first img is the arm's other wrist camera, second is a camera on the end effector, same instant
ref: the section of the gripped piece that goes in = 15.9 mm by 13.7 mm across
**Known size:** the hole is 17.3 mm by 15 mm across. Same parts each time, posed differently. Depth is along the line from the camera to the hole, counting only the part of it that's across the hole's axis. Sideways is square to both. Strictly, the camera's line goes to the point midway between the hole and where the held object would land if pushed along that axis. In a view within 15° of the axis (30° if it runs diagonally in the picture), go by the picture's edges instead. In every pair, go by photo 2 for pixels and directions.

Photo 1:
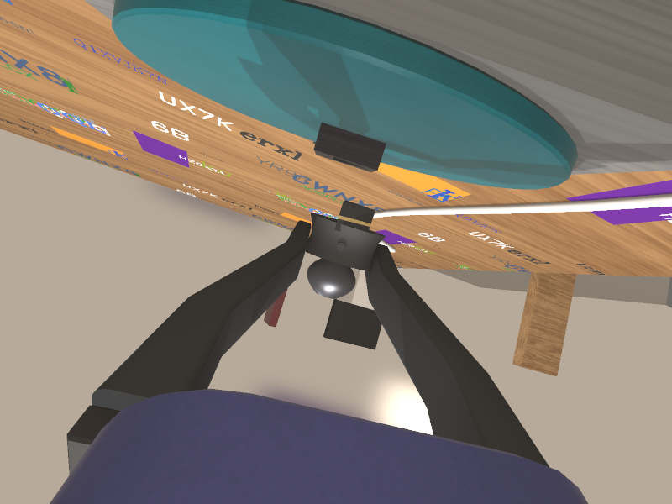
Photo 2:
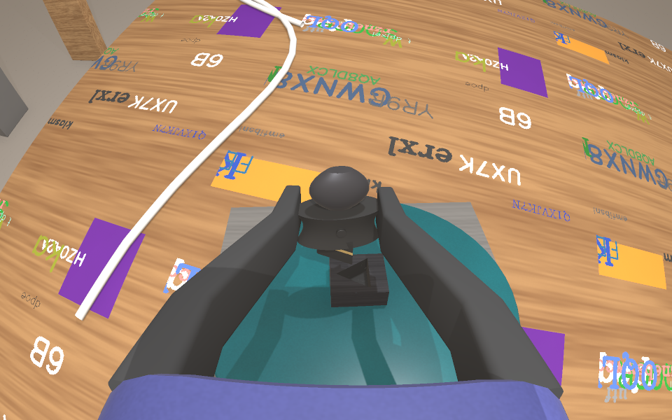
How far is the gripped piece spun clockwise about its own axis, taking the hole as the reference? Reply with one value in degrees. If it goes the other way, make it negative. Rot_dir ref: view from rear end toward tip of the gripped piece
-5
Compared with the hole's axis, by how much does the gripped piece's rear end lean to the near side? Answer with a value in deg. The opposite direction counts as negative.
0
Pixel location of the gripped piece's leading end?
[338, 251]
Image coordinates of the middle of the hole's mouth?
[358, 272]
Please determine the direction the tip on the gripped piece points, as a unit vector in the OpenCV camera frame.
[0.00, 0.75, 0.66]

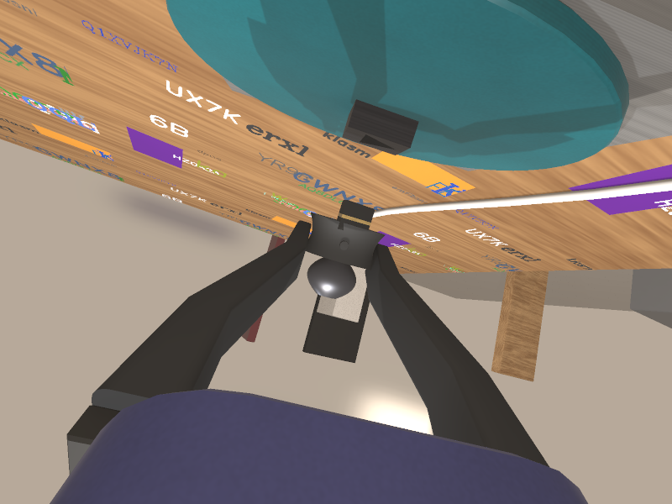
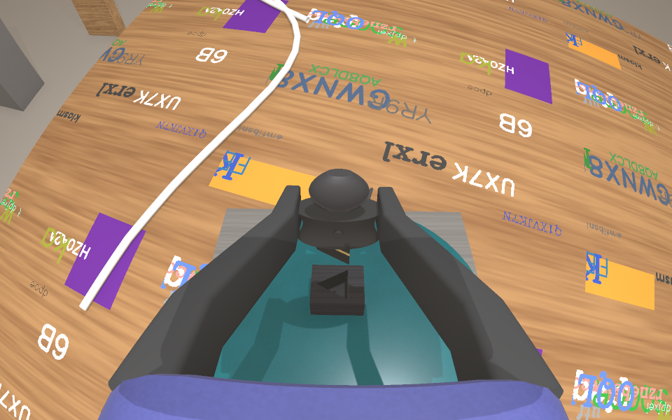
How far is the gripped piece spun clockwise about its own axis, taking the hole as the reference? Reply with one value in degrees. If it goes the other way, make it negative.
0
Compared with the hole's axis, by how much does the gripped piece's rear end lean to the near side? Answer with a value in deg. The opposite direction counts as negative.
0
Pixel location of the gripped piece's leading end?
[338, 250]
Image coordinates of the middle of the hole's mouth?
[337, 284]
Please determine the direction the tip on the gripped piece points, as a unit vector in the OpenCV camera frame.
[-0.01, 0.71, 0.71]

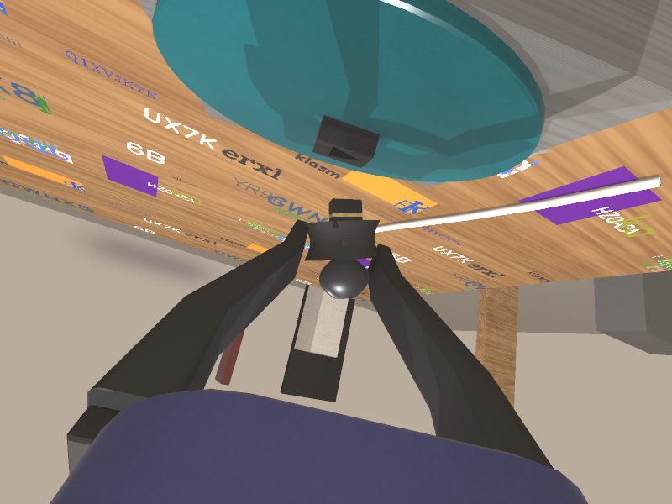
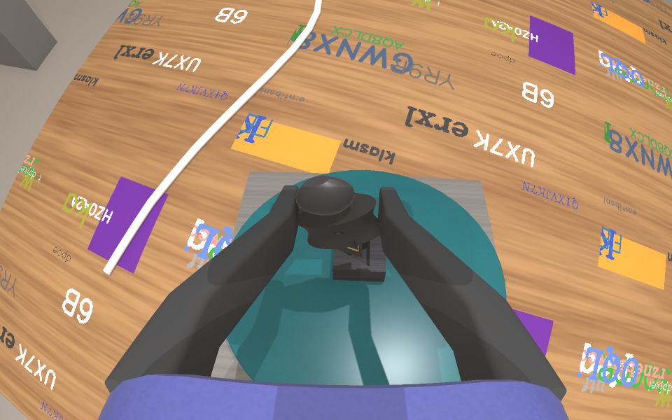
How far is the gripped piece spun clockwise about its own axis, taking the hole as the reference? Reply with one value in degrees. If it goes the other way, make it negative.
-2
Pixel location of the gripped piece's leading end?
[351, 244]
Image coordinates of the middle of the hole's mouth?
[359, 250]
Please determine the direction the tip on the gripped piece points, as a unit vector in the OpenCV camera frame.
[0.32, 0.58, 0.75]

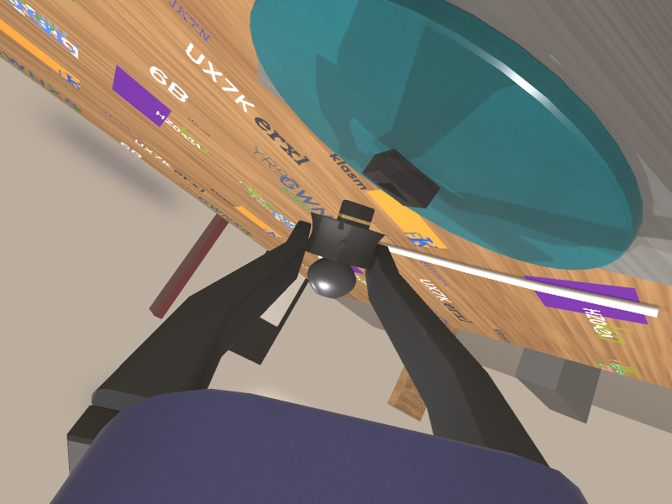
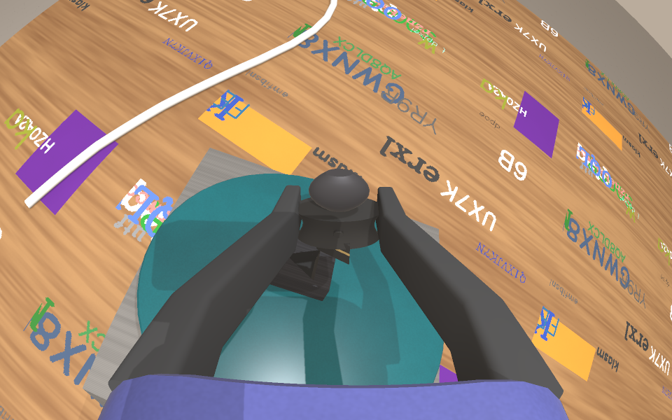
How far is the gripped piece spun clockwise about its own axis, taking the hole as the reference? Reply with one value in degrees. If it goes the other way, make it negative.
-8
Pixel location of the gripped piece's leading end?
[338, 250]
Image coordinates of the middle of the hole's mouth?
[306, 261]
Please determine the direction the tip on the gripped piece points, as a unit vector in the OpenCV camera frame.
[-0.01, 0.71, 0.71]
